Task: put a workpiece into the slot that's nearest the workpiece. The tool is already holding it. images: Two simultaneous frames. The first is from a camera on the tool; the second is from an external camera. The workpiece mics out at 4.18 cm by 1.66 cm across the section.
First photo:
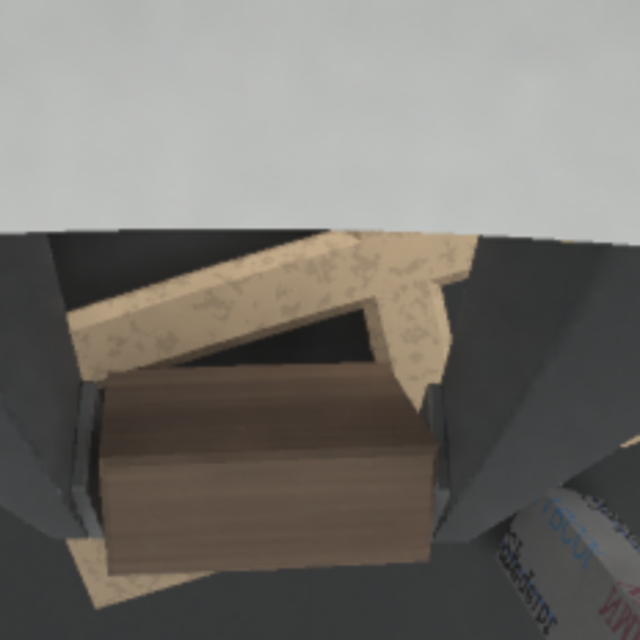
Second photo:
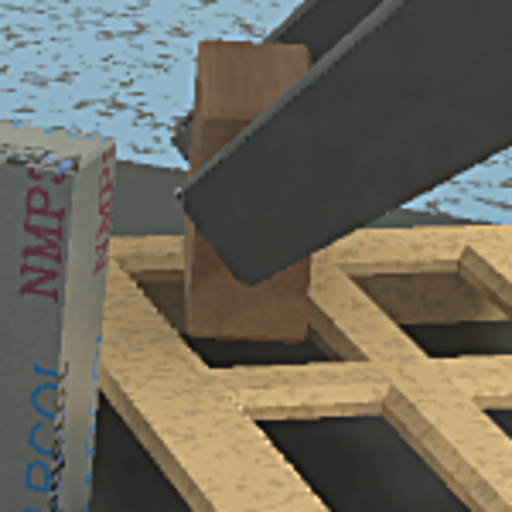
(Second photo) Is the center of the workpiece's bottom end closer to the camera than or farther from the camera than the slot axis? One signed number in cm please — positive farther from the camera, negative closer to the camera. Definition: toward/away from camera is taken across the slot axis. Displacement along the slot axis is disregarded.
-0.09
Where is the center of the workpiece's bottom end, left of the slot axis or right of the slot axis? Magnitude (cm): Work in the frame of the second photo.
0.06 cm right
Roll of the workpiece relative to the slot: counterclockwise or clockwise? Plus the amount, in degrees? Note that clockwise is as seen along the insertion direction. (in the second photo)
16° clockwise
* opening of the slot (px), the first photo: (240, 413)
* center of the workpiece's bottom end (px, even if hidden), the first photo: (247, 415)
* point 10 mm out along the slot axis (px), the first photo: (247, 439)
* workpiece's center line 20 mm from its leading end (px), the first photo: (261, 470)
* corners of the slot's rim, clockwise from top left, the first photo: (78, 400), (365, 311), (394, 429), (122, 512)
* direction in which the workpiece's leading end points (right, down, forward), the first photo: [-0.10, -0.48, 0.87]
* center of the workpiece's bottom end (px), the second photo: (241, 296)
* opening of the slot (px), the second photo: (236, 306)
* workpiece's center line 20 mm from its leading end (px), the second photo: (251, 163)
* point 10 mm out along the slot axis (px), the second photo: (242, 240)
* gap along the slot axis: 0.19 cm
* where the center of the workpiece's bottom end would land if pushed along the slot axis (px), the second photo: (240, 309)
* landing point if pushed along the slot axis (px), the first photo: (246, 410)
